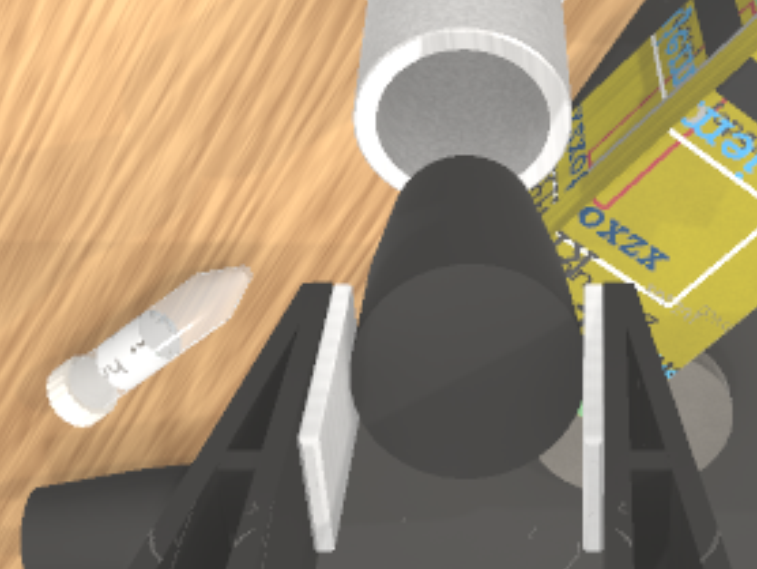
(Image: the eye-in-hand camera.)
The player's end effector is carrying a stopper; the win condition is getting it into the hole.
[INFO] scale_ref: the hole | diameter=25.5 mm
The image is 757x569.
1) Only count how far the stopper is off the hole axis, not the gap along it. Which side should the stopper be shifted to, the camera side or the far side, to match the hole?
The camera side, 5.8 mm.

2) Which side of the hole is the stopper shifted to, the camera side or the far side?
The far side, 5.8 mm.

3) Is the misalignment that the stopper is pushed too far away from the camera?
Yes

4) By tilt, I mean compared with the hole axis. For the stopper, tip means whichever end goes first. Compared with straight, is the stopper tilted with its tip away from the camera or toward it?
It's tilted with its tip away from the camera.
